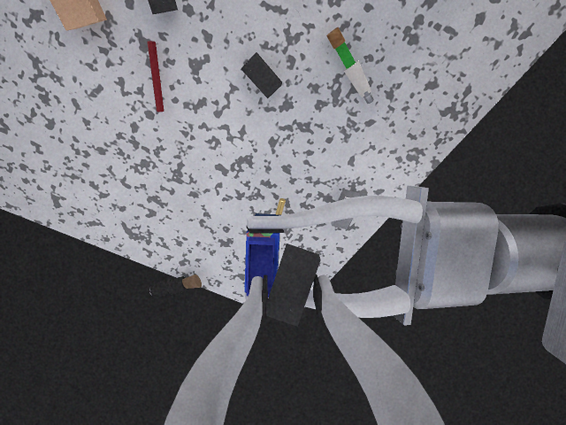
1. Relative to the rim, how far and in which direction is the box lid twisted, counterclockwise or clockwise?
It's twisted 15° clockwise.
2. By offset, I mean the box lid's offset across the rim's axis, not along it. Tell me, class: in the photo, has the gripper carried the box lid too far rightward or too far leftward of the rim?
It has carried it too far rightward.
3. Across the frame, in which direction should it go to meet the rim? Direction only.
left
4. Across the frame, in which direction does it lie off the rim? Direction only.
right
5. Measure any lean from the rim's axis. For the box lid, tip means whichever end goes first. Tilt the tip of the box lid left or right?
Left
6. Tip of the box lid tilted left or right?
Right
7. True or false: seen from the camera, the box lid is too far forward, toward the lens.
False
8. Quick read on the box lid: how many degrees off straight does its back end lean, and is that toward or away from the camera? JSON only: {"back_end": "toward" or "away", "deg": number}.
{"back_end": "toward", "deg": 6}
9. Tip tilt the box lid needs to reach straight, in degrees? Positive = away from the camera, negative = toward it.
-6°
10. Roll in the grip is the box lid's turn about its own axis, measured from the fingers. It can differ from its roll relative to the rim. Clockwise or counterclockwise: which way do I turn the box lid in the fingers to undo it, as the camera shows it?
counterclockwise
